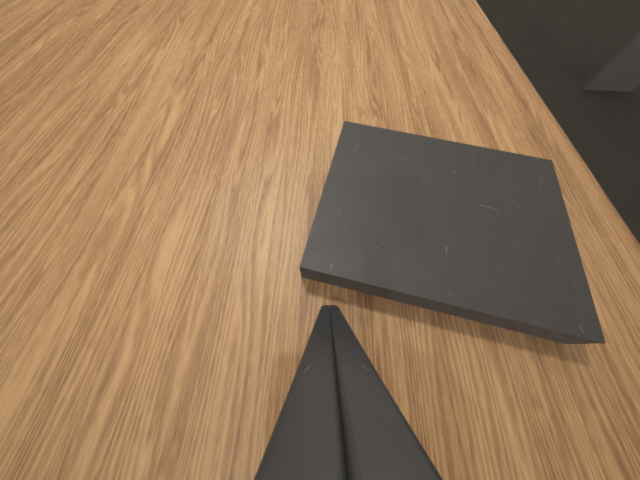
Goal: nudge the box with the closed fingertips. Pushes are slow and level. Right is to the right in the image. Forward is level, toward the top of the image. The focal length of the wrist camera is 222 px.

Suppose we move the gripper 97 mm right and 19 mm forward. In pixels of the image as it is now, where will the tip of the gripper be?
(471, 280)

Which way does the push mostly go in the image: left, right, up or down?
right

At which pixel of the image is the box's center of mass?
(436, 213)

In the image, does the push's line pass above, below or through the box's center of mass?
Below it

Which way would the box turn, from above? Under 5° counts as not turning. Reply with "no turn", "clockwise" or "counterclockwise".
counterclockwise

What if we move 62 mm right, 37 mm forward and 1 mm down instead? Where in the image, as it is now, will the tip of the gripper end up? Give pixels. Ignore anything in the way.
(414, 255)
